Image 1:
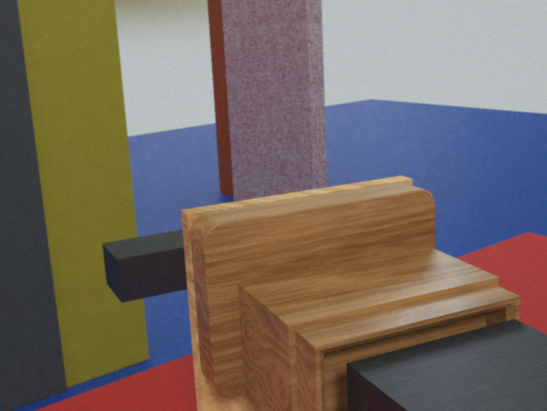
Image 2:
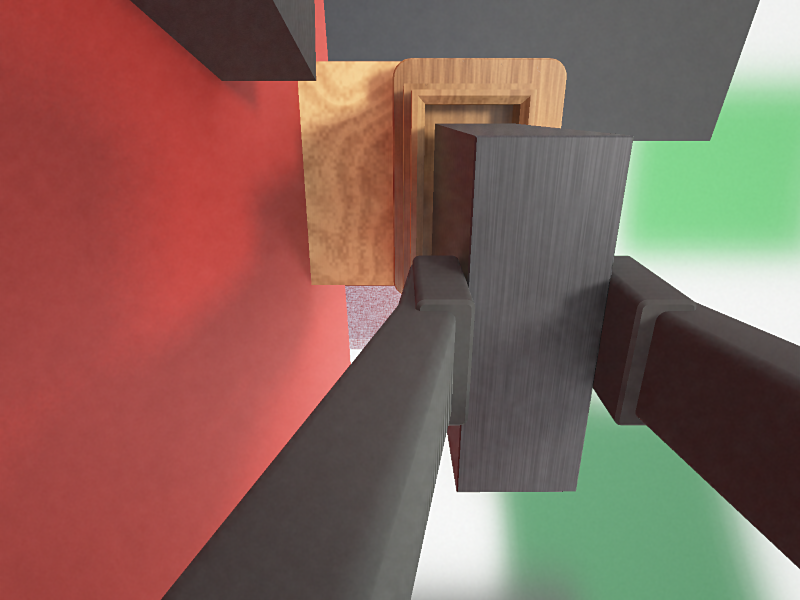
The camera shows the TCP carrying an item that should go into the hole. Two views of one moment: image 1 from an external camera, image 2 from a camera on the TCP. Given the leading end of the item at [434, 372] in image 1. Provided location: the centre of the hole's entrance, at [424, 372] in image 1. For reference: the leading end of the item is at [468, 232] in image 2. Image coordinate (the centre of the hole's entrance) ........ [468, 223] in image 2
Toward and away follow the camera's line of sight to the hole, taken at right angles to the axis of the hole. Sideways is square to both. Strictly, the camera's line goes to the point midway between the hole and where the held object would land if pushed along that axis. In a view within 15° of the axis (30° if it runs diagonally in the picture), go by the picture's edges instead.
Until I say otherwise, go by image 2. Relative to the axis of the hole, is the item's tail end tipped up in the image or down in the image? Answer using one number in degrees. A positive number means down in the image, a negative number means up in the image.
0
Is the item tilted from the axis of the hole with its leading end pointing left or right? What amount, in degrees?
0°
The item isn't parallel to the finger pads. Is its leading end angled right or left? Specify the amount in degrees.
0°
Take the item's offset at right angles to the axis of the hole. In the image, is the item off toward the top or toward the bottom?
Bottom
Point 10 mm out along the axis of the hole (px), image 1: [445, 386]
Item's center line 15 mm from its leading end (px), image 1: [468, 394]
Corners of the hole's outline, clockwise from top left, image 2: [425, 103], [522, 103], [504, 324], [421, 324]
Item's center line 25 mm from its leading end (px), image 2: [483, 257]
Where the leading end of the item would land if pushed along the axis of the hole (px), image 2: [467, 231]
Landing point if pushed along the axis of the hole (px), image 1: [430, 370]
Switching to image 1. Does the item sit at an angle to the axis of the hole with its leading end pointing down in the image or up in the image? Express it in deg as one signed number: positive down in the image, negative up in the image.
1
